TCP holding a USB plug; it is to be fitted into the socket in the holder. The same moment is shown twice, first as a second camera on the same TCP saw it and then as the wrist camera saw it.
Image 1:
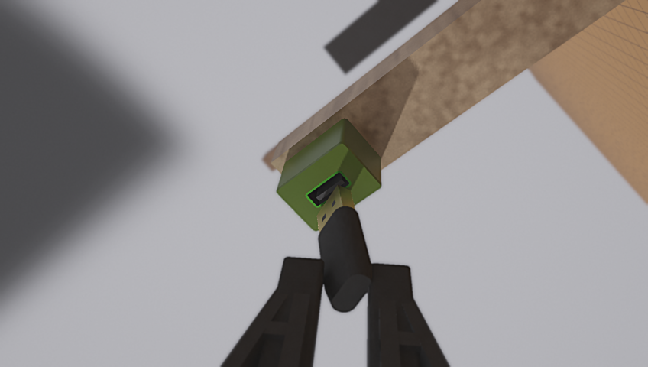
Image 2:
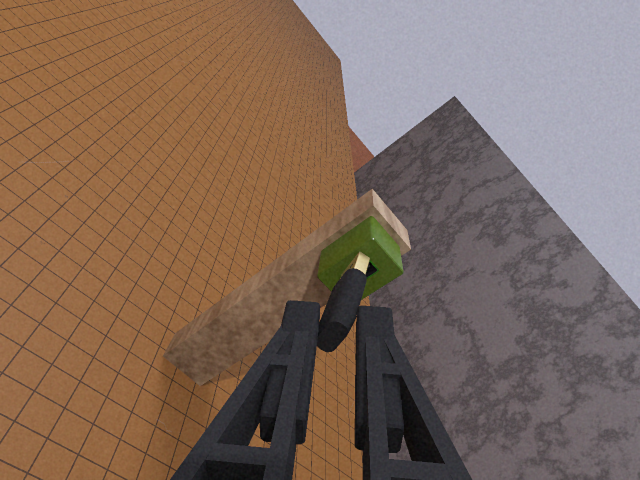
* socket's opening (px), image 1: (328, 189)
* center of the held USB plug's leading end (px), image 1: (333, 203)
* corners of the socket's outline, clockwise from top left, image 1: (306, 195), (339, 171), (350, 183), (317, 206)
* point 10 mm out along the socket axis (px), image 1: (325, 207)
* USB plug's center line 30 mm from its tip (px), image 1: (346, 268)
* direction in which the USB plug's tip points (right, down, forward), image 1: [-0.09, -0.49, 0.87]
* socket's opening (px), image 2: (359, 274)
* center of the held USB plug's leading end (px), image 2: (355, 266)
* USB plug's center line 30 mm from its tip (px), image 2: (338, 317)
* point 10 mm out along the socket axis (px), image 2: (359, 291)
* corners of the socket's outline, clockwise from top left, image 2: (342, 279), (369, 261), (377, 270), (350, 288)
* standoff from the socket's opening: 0.8 mm
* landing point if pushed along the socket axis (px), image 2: (355, 265)
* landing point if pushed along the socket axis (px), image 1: (333, 201)
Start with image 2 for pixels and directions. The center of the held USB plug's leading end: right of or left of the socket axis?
left
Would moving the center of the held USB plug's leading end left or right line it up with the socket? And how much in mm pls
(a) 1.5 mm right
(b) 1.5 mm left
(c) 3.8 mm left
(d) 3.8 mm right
a
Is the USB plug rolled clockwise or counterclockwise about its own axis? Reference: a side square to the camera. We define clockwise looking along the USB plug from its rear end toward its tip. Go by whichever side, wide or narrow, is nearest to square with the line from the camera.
clockwise
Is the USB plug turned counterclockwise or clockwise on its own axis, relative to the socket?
counterclockwise
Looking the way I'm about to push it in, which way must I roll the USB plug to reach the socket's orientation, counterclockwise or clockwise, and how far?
Clockwise, 18.8°.
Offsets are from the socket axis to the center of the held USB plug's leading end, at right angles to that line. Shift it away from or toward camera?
Away
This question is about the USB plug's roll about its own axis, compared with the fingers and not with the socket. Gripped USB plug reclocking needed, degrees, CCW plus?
+28.7°
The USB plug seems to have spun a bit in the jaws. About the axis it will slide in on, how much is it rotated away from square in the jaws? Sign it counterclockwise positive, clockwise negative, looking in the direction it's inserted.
-28.7°
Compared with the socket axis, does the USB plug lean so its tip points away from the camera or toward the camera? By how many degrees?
away, 1.4 degrees
